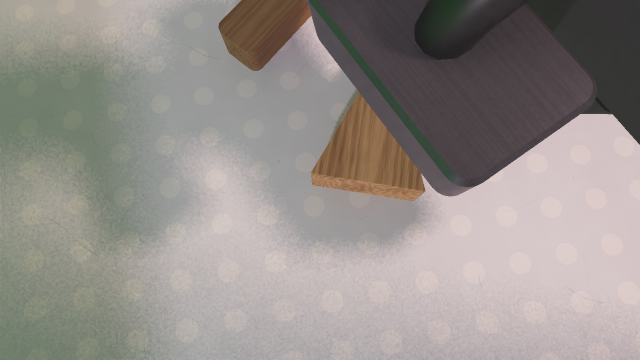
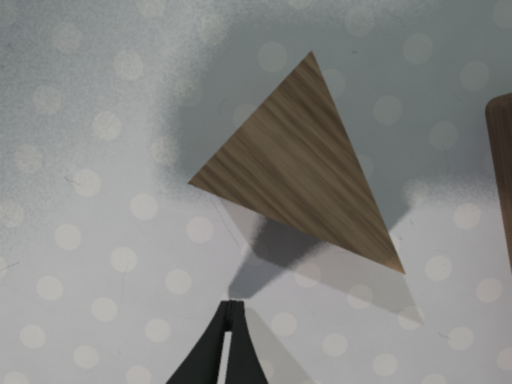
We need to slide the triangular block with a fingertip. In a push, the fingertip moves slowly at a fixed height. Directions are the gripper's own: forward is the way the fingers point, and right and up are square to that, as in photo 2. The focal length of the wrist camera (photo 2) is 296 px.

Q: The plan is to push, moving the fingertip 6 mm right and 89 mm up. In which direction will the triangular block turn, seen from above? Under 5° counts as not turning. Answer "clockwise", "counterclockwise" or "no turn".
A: clockwise

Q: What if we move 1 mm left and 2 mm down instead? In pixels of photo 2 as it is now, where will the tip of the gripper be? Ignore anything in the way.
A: (230, 309)
